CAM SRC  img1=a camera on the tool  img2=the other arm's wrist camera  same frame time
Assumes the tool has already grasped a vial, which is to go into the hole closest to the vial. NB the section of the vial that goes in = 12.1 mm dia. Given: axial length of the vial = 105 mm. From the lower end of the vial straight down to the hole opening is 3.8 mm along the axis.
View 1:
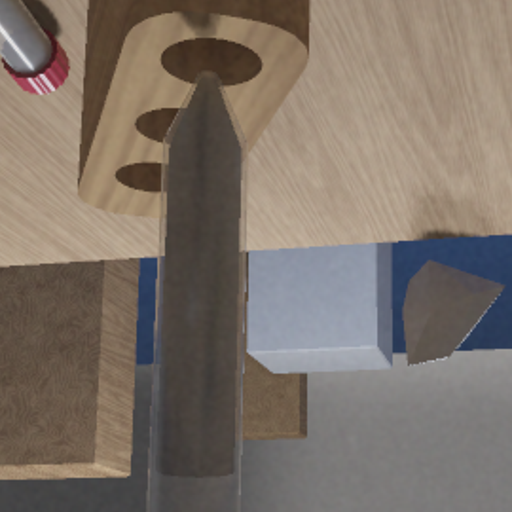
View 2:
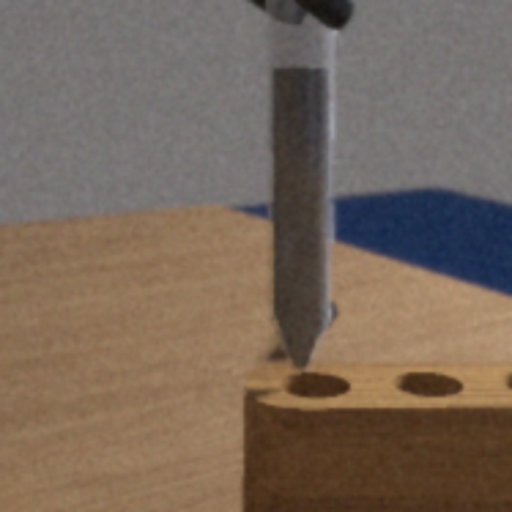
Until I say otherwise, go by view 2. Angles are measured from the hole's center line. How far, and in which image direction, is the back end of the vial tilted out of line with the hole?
2° to the left

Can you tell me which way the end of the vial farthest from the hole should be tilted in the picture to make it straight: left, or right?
Right

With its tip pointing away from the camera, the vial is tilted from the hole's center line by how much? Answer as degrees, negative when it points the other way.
1

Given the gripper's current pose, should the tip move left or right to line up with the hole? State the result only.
right

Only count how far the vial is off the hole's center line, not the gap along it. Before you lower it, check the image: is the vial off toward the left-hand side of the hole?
Yes

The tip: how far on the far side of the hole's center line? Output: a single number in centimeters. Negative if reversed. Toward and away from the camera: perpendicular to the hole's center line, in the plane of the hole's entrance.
-0.15

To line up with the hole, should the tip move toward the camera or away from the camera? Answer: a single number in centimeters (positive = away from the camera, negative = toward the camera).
0.15
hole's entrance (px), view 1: (211, 63)
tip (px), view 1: (208, 76)
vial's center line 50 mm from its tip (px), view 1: (196, 412)
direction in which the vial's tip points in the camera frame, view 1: [0.00, -0.97, 0.25]
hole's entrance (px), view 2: (314, 384)
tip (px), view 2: (300, 369)
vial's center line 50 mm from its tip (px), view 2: (300, 115)
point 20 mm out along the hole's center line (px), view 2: (318, 290)
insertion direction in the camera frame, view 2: [-0.05, 0.93, 0.36]
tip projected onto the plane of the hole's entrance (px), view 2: (299, 386)
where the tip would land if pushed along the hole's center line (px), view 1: (208, 52)
